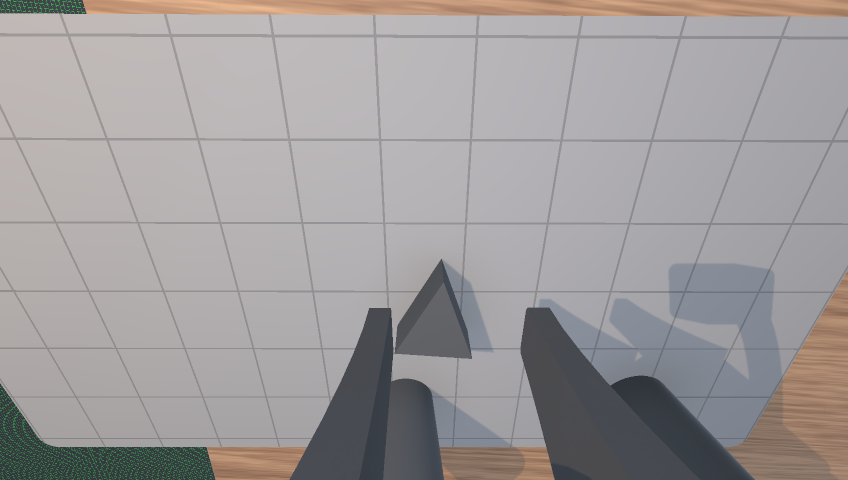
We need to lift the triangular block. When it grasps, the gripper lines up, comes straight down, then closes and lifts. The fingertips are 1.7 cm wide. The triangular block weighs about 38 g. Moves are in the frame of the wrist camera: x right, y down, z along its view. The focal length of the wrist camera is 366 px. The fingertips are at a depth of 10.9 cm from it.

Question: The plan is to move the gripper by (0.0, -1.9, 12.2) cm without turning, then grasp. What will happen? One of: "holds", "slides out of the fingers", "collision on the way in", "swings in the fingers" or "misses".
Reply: holds
